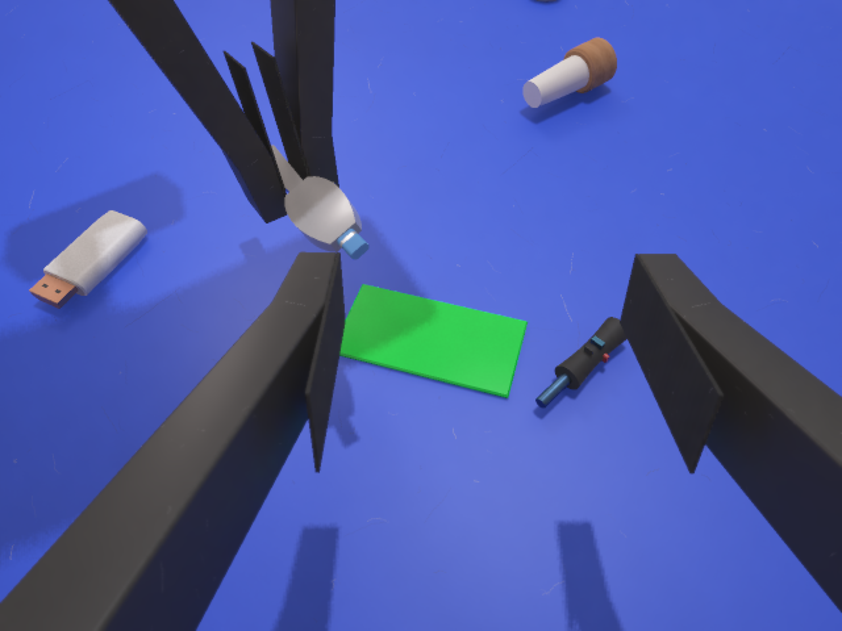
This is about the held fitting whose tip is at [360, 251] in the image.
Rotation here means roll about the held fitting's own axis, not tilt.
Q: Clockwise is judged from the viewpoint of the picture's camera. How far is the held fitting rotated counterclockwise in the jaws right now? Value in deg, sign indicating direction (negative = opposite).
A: 20

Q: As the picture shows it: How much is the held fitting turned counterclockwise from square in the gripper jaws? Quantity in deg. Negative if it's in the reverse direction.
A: 20
